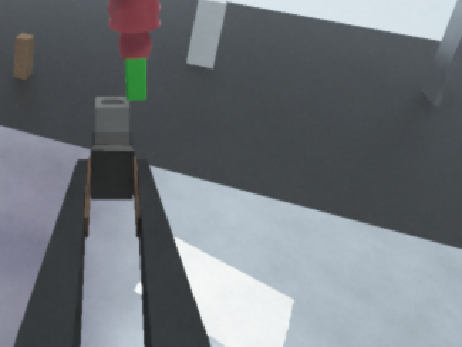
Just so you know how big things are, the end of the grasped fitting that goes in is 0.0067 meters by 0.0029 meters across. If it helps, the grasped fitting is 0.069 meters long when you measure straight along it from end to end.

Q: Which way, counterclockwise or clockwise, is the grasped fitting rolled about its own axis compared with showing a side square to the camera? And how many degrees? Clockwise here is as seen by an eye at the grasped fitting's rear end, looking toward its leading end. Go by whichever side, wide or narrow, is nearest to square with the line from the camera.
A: Unclear from this view: probably between 12° clockwise and 21° counterclockwise. I'd look again from closer, or from another side.
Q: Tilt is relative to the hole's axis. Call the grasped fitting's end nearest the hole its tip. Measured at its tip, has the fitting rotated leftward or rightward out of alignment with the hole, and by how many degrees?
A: Rightward, 2°
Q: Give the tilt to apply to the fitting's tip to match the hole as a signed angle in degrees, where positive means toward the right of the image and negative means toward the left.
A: -2°
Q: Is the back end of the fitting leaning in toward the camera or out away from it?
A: toward
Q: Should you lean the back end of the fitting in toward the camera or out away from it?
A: away
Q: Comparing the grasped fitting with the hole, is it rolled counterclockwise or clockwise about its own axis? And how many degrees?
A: Hard to tell from this view: somewhere between 12° clockwise and 21° counterclockwise. I'd look again from closer, or from another side.
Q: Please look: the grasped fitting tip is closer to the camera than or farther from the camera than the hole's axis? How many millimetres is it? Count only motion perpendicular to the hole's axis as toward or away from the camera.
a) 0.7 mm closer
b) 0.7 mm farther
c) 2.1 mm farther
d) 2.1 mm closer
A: c
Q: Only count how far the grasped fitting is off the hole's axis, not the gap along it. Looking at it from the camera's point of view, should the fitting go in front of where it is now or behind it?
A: front
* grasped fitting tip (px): (136, 97)
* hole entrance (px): (112, 101)
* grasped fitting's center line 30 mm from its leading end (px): (134, 14)
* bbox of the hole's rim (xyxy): [100, 99, 124, 104]
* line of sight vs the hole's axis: 61°
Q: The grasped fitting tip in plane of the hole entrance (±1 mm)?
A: yes
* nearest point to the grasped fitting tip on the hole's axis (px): (112, 100)
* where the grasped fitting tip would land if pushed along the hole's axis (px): (136, 99)
